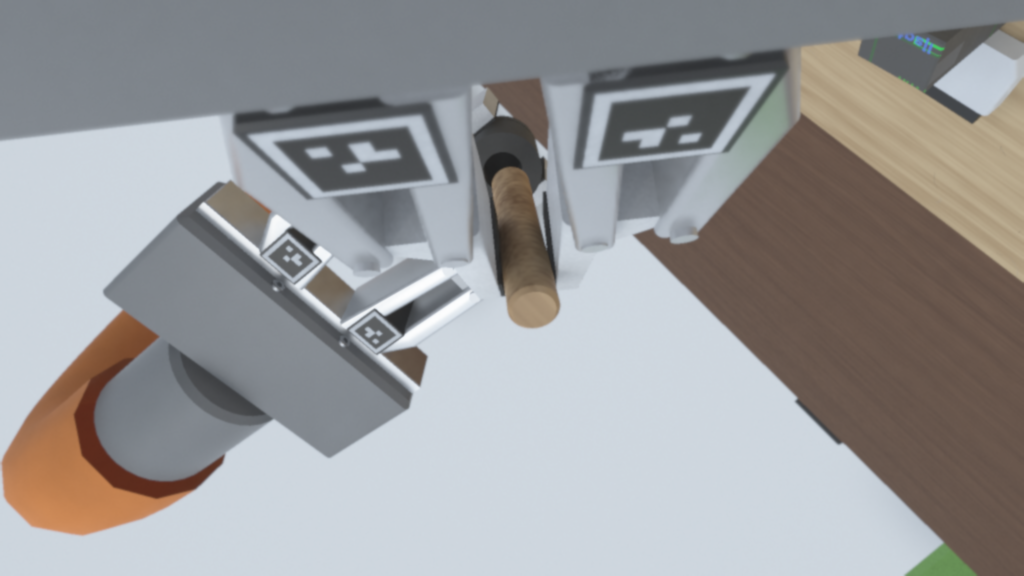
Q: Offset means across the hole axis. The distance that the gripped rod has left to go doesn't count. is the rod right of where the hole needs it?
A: yes
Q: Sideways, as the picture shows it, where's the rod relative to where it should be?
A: Too far right
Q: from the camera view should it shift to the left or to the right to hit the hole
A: to the left
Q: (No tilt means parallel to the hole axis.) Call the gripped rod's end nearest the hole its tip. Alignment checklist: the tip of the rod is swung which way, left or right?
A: left
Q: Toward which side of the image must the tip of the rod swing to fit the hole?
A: Right
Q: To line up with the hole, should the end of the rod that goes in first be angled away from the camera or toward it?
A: away
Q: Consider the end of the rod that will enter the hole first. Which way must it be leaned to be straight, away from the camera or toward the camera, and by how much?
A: Away from the camera, 5°
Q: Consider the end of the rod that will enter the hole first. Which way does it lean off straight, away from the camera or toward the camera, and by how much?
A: Toward the camera, 5°
